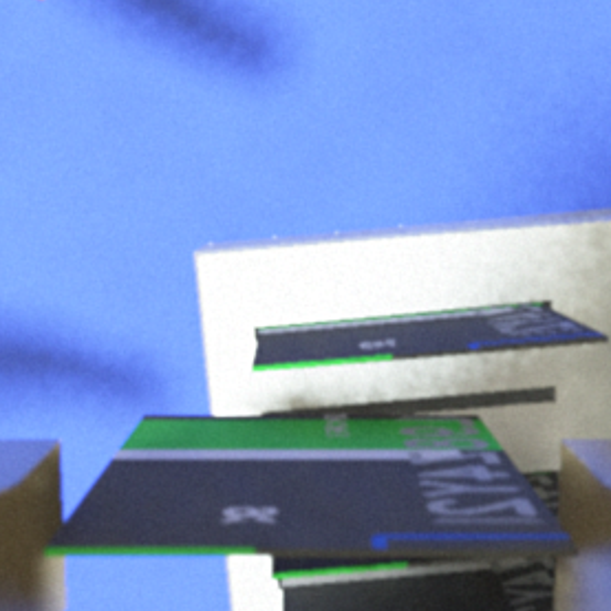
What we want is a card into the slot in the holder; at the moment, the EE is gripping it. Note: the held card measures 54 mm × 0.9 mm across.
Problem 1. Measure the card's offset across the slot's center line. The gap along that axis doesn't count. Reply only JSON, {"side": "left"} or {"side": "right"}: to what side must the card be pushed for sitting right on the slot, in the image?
{"side": "right"}

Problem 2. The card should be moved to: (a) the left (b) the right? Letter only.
b

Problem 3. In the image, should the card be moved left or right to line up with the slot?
Right

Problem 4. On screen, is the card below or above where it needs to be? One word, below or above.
above

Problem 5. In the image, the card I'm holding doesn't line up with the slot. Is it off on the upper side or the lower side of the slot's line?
upper

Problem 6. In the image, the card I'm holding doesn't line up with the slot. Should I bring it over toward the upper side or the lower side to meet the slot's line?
lower

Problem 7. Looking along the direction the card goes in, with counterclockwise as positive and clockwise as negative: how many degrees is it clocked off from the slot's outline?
-5°

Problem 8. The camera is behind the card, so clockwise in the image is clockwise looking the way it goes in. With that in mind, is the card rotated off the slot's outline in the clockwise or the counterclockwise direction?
It's rotated off in the clockwise direction.
